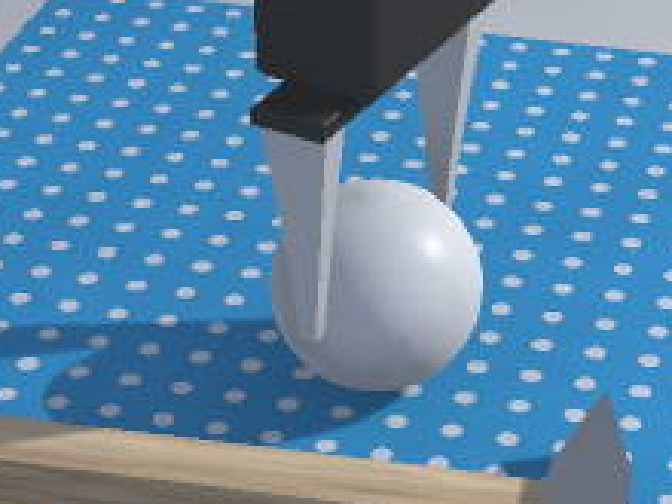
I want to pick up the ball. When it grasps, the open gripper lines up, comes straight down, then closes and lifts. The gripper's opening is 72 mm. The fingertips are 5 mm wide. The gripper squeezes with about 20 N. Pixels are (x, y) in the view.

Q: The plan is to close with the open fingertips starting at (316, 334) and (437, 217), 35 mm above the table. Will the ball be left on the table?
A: No
